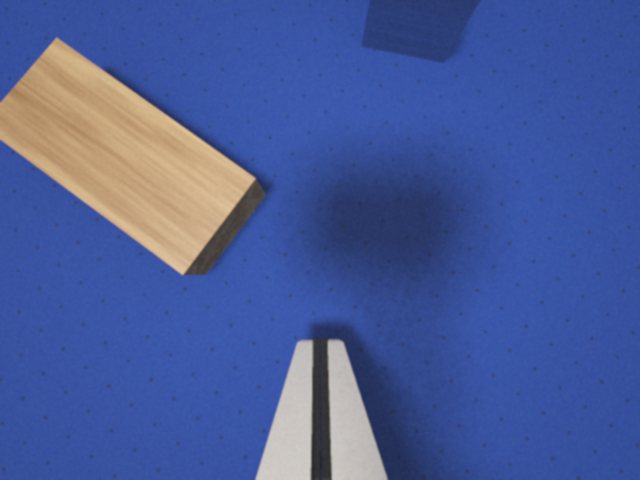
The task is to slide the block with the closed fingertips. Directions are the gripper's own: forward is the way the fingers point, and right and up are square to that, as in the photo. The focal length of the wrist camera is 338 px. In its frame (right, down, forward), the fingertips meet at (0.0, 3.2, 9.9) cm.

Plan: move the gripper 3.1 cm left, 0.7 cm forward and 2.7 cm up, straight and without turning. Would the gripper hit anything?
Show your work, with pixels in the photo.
Path of the gripper's tip: (320, 348) to (202, 263)
Height above the table: 1.4 cm to 2.7 cm
Nothing is in the way.
Answer: No.

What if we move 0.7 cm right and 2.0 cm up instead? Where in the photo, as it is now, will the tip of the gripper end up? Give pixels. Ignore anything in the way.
(347, 300)

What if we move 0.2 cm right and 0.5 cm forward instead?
(326, 333)

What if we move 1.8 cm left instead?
(259, 348)
